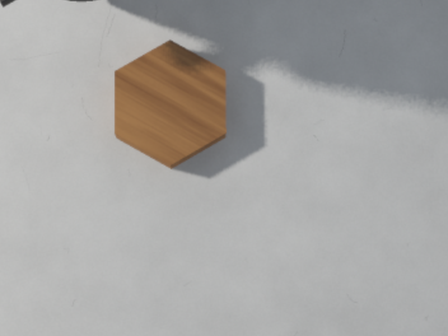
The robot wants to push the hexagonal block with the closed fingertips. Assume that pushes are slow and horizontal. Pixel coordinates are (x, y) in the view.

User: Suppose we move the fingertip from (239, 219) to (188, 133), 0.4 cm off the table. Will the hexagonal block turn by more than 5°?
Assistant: No.
